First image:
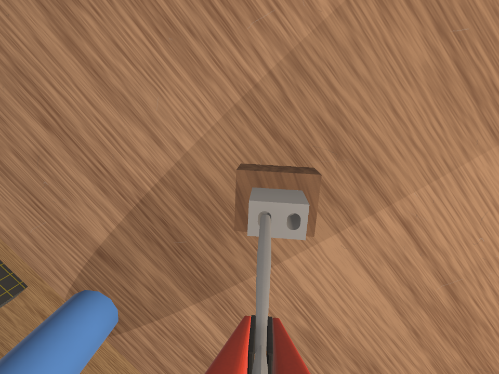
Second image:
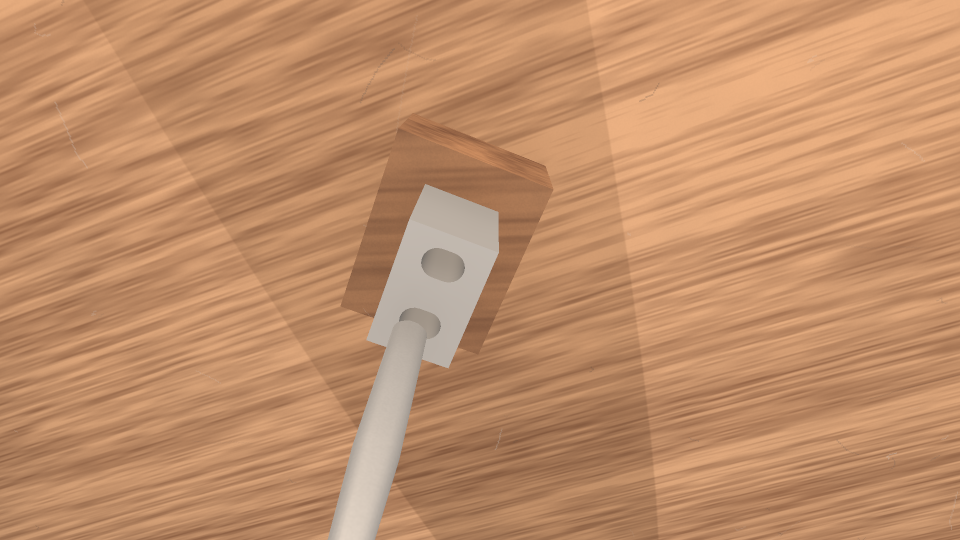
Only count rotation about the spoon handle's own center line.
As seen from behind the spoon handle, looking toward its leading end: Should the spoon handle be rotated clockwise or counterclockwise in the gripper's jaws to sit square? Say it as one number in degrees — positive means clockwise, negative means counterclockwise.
-1

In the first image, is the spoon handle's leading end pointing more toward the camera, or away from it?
Away

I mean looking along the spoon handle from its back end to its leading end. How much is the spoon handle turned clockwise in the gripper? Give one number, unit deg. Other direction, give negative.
1
